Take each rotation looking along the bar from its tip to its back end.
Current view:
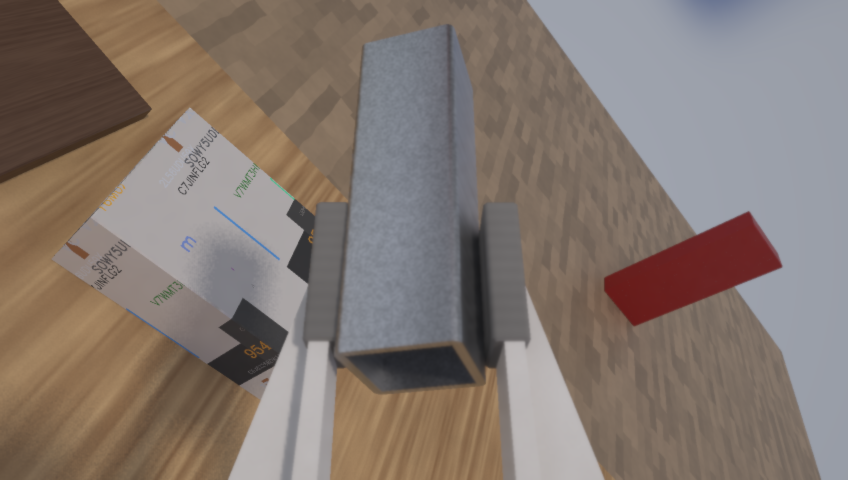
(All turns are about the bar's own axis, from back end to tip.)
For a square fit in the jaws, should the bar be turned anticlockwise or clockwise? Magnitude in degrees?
Anticlockwise, 16.8°
